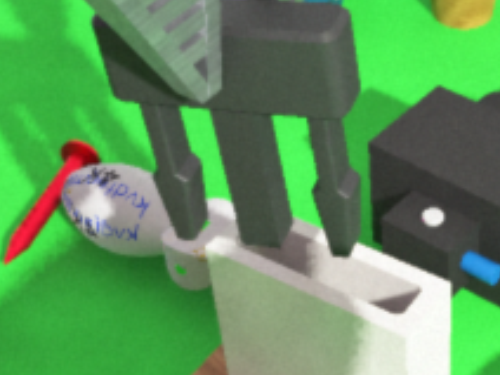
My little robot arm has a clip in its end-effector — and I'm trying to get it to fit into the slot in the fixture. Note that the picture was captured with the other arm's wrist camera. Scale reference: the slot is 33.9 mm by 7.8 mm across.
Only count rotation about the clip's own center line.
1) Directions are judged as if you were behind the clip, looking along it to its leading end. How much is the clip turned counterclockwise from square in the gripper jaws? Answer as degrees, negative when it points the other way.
16.6

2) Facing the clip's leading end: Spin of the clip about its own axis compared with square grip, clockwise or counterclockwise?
Clockwise

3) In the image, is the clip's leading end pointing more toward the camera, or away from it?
Away

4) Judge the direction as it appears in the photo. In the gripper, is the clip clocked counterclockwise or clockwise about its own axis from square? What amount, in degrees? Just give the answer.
16.6° counterclockwise
